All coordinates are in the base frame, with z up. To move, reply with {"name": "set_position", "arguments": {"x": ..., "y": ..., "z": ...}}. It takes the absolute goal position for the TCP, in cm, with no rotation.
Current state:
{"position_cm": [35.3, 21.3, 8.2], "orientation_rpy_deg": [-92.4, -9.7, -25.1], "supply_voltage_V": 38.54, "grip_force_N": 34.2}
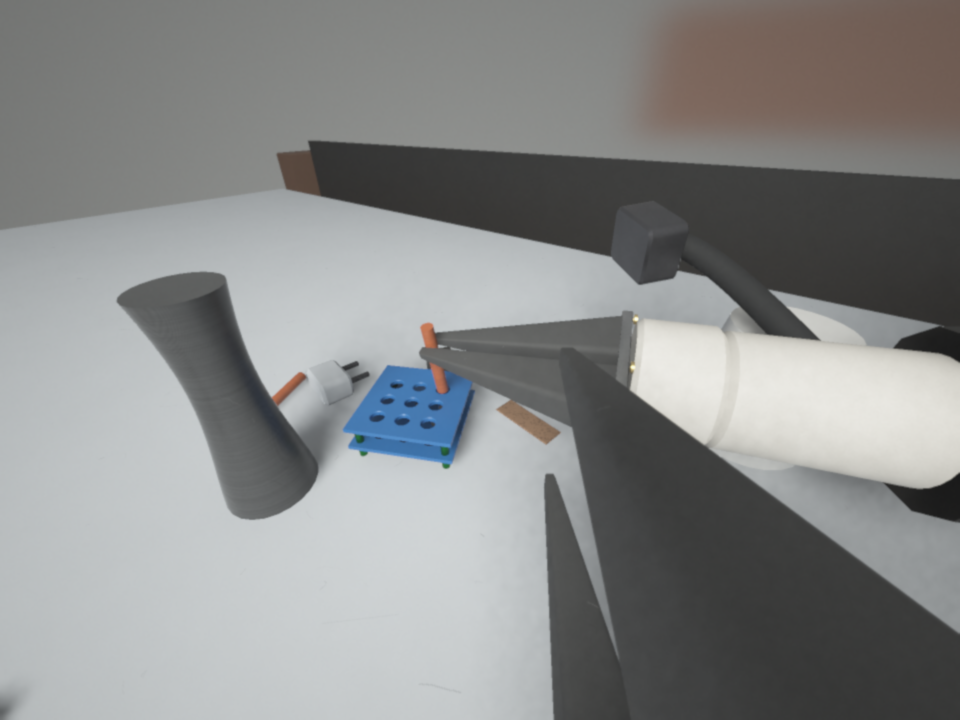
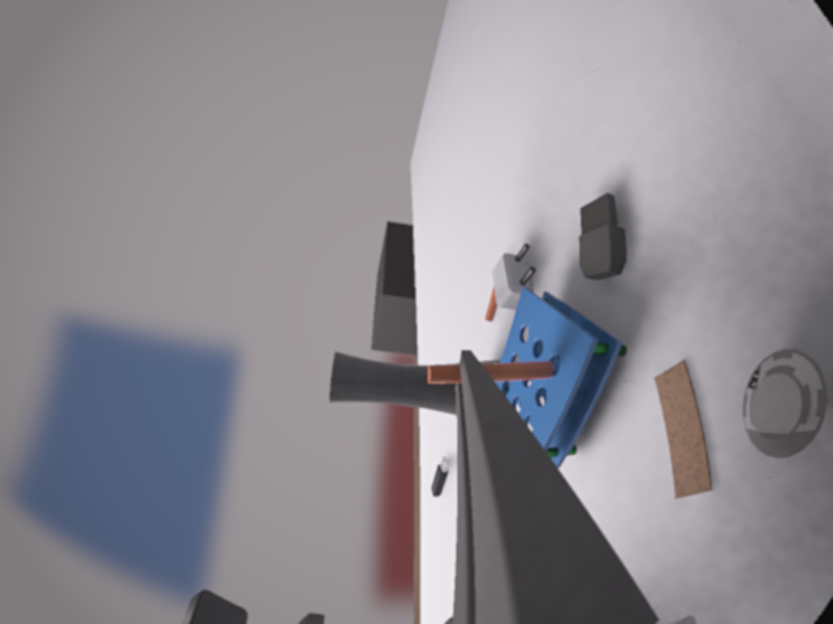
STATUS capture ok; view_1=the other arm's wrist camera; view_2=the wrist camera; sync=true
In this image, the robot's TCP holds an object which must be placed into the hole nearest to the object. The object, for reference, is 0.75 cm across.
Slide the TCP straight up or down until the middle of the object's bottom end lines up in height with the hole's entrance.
{"name": "set_position", "arguments": {"x": 35.3, "y": 21.3, "z": 8.0}}
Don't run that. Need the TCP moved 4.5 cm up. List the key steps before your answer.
Now at [35.3, 21.3, 8.2]
Move by [0.0, 0.0, 4.5]
x: 35.3 + 0.0 = 35.3
y: 21.3 + 0.0 = 21.3
z: 8.2 + 4.5 = 12.7
=> {"name": "set_position", "arguments": {"x": 35.3, "y": 21.3, "z": 12.7}}
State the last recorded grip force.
34.2 N
